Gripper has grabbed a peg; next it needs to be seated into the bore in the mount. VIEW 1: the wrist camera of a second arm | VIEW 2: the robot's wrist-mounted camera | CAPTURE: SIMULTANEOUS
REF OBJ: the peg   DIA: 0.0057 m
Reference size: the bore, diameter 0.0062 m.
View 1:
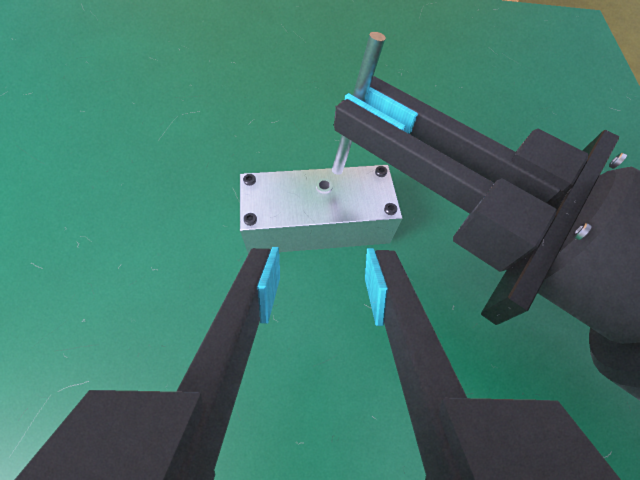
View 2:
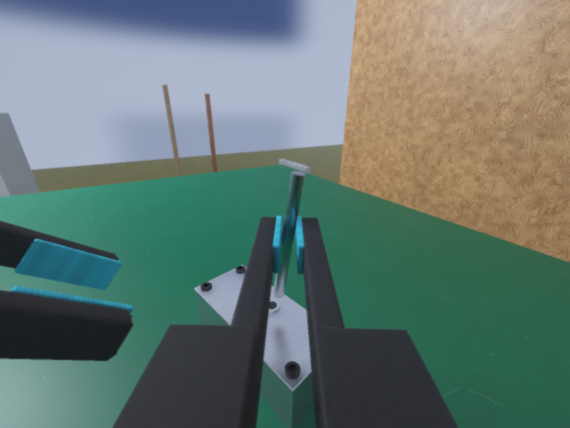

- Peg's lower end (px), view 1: (337, 170)
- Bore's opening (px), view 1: (324, 184)
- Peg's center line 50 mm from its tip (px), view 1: (364, 78)
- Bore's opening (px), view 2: (271, 305)
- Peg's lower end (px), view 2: (278, 294)
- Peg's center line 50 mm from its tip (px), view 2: (292, 208)
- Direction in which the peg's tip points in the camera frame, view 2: [-0.14, 0.89, 0.44]
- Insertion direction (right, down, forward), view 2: [-0.01, 0.92, 0.39]
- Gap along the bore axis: 11.7 mm
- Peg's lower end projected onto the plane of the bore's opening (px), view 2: (278, 311)
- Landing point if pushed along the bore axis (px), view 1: (335, 184)
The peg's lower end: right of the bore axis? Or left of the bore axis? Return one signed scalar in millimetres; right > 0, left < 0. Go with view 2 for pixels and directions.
3.7
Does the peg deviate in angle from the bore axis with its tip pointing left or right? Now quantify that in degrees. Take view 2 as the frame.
Left, 7°
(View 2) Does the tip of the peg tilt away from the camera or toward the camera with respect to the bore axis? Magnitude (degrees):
Away, 4°
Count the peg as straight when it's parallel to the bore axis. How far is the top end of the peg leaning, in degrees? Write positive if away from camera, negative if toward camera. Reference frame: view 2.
-4°
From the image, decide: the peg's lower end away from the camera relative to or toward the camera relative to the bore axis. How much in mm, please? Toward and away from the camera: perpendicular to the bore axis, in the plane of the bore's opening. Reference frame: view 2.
Toward, 4.7 mm
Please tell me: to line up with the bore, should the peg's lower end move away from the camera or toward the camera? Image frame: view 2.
Away
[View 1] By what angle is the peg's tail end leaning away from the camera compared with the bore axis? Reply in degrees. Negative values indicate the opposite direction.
4
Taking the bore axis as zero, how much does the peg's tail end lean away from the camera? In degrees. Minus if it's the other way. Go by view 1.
4
